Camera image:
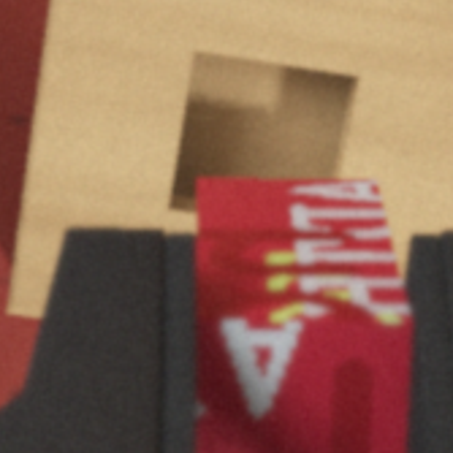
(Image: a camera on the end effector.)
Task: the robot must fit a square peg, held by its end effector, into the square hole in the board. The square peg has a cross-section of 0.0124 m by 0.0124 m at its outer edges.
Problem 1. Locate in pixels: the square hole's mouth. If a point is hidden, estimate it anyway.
(262, 143)
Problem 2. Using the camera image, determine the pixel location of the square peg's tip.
(284, 262)
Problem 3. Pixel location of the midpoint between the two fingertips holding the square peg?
(295, 326)
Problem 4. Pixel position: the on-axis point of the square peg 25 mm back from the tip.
(300, 410)
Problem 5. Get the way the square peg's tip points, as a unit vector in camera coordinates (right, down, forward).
[0.02, -0.37, 0.93]
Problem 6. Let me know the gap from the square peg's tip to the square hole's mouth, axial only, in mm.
20.8 mm
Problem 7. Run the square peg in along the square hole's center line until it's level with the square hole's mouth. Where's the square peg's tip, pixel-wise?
(273, 180)
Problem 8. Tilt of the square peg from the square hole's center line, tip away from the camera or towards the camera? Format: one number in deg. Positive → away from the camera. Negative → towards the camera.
-2
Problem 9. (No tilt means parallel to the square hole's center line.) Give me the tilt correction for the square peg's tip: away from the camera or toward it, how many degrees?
Away from the camera, 2°
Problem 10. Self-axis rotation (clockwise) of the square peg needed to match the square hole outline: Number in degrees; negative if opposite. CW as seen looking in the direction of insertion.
+9
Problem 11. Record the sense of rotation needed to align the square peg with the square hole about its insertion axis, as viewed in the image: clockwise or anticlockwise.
clockwise
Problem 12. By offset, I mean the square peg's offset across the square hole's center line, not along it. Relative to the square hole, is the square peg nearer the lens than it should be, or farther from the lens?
Farther
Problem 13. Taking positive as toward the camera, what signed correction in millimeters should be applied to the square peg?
+3.1 mm
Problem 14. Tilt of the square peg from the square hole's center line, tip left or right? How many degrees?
Right, 1°
